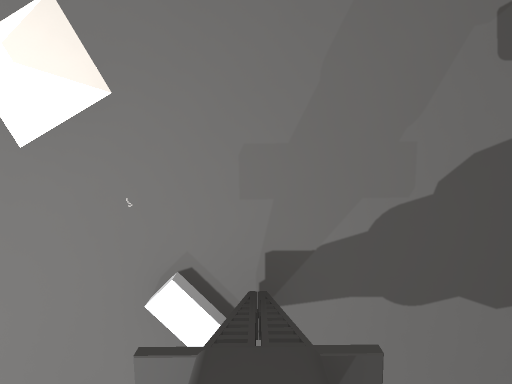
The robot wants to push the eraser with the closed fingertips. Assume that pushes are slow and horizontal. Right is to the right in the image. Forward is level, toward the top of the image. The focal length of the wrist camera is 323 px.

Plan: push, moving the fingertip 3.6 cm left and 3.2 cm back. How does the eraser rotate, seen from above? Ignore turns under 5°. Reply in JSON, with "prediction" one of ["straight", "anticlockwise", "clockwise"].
{"prediction": "clockwise"}

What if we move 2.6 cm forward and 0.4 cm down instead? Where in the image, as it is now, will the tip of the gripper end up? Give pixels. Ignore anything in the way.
(257, 253)

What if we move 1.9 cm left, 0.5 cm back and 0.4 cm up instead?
(221, 317)
